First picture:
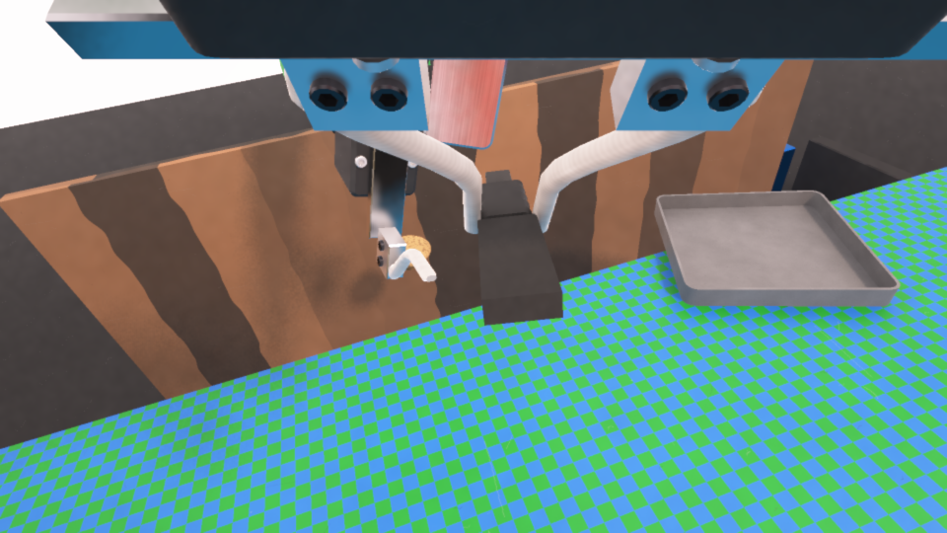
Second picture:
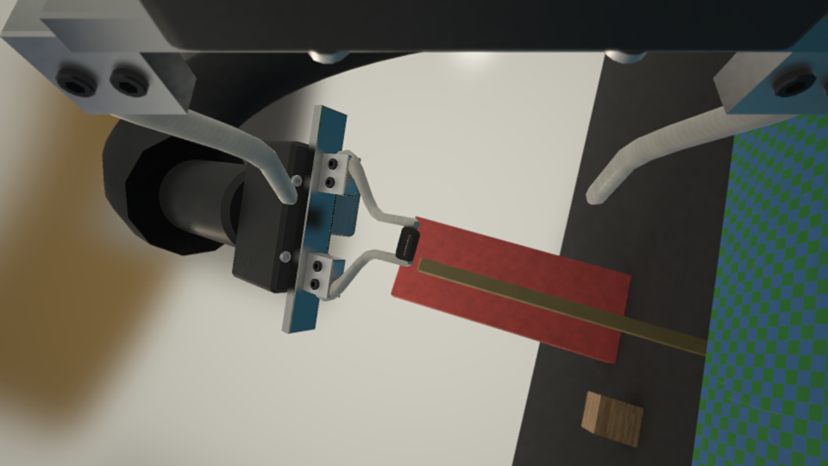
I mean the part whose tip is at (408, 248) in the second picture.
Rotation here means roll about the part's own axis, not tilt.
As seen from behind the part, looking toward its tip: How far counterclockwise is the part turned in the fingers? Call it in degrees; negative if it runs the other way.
+6
